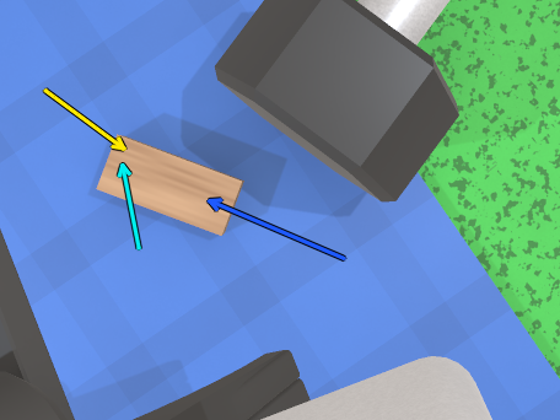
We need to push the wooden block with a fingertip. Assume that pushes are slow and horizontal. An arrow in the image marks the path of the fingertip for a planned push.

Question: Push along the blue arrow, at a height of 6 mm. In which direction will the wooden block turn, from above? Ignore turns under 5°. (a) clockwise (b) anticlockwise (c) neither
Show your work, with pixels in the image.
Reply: The push goes from (343, 258) to (209, 200).
In the image, it goes mostly left.
The center of mass is at (172, 184).
The push's line passes through the center of mass.
Pushing left, through the center of mass, slides it with almost no turn.
Answer: c
